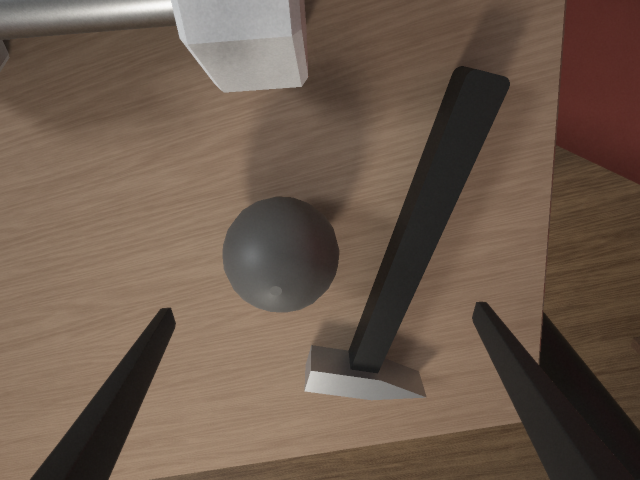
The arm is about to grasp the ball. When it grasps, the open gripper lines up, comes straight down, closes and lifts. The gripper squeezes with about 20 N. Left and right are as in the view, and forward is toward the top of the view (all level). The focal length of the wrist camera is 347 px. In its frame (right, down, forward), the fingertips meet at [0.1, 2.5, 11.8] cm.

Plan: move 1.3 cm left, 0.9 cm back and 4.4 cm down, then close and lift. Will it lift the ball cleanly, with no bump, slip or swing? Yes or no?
No

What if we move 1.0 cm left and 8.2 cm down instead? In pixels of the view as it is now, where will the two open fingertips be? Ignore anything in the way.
[209, 209] and [397, 205]

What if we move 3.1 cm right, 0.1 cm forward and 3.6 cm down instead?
[276, 256] and [515, 251]

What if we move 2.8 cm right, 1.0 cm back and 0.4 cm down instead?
[260, 328] and [540, 323]

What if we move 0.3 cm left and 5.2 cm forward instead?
[120, 169] and [507, 161]

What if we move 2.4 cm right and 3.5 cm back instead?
[253, 381] and [514, 377]

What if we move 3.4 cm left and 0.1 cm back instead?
[75, 318] and [373, 312]

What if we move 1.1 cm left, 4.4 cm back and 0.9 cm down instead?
[177, 376] and [416, 372]
